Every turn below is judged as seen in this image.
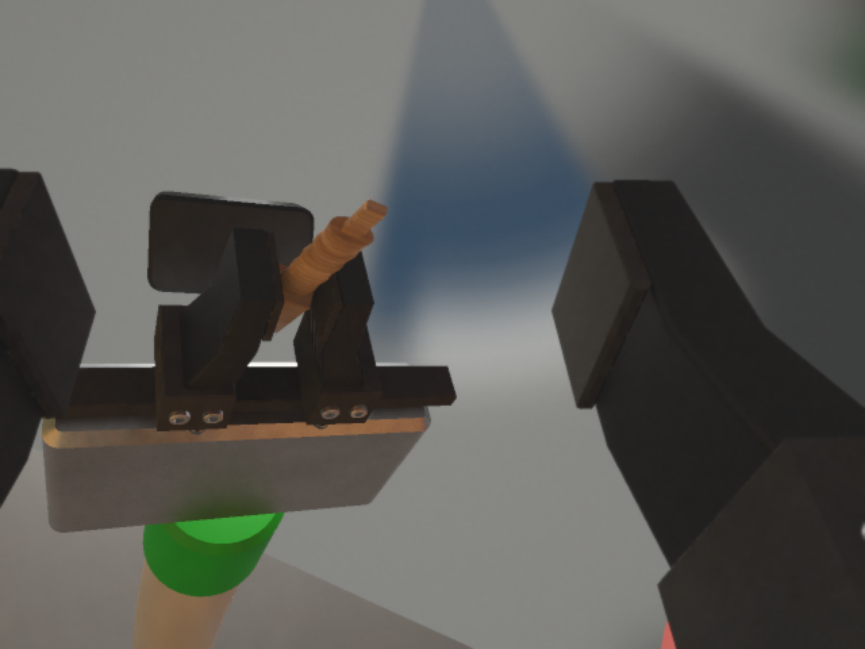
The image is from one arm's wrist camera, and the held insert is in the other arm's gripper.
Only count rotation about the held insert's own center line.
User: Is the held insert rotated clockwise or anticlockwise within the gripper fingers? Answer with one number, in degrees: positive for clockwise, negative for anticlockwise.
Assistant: 18
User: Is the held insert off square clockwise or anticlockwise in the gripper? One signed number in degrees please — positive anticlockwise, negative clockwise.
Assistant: -18
